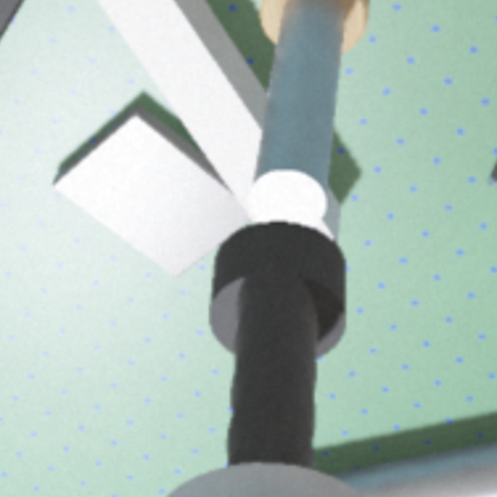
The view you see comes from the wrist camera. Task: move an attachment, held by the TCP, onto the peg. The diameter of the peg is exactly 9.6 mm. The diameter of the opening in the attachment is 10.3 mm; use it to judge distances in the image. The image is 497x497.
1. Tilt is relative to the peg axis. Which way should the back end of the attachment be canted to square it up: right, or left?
It should be canted left.
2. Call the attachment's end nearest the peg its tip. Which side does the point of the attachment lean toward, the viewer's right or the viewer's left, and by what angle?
The viewer's left, 4°
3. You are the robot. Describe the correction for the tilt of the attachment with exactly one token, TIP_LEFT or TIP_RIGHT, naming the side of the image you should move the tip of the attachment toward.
TIP_RIGHT
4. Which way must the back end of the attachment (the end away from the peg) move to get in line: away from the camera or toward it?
Toward it
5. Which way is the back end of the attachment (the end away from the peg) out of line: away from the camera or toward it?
Away from the camera
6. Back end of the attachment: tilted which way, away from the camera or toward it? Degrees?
Away from the camera, 4°
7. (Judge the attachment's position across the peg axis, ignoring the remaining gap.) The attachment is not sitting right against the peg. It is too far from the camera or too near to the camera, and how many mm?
Too near to the camera, by 10 mm.
